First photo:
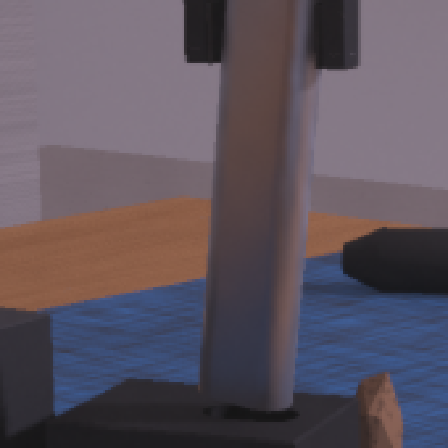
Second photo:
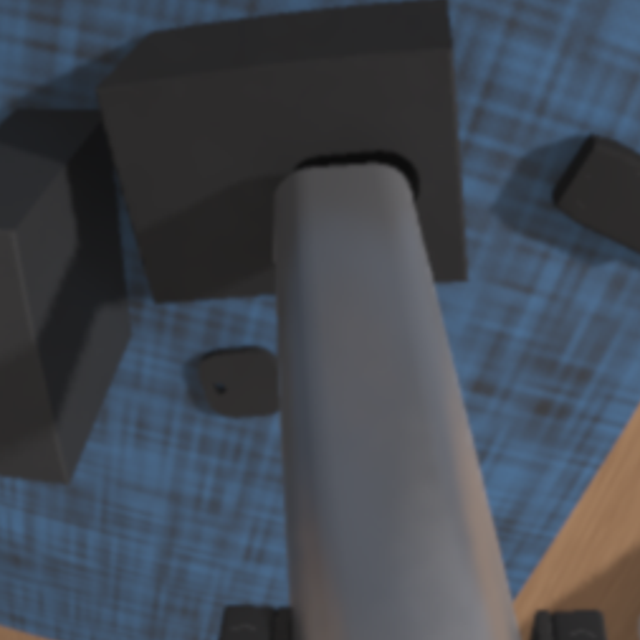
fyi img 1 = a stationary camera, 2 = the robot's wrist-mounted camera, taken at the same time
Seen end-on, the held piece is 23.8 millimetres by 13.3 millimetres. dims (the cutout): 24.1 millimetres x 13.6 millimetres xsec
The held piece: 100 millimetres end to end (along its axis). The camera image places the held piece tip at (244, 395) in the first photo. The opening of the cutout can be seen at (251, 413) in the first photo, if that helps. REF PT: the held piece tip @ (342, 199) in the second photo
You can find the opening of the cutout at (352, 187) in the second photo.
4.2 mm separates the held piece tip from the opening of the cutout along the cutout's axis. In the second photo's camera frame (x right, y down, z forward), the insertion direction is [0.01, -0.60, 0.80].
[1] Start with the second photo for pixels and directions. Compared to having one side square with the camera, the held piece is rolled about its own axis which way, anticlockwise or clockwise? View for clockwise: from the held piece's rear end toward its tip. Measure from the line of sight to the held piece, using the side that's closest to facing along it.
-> Clockwise
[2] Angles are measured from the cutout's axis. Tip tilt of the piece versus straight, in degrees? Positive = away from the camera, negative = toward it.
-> -4°
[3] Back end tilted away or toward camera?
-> away
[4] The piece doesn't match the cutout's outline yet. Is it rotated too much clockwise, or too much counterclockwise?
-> It's rotated too much clockwise.
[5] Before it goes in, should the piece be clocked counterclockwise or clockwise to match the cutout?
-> counterclockwise
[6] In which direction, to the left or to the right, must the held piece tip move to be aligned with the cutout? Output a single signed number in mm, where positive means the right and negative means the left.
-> +2
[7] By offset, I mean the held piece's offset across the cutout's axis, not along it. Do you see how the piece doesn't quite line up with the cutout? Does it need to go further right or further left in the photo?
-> It needs to go further right.
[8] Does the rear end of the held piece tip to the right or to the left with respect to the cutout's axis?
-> Right
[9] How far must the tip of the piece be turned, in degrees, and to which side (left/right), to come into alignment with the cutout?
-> 9 degrees, right
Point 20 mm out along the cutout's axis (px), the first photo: (250, 332)
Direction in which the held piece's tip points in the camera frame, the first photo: [-0.12, 0.92, 0.38]
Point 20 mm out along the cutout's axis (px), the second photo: (344, 244)
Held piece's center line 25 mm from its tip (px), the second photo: (354, 288)
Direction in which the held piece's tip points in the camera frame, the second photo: [-0.14, -0.67, 0.73]
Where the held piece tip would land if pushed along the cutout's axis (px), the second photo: (344, 188)
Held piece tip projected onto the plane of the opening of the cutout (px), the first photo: (245, 412)
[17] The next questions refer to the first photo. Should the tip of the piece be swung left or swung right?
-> It should be swung right.
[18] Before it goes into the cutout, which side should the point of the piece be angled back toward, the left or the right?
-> It should be angled back toward the right.
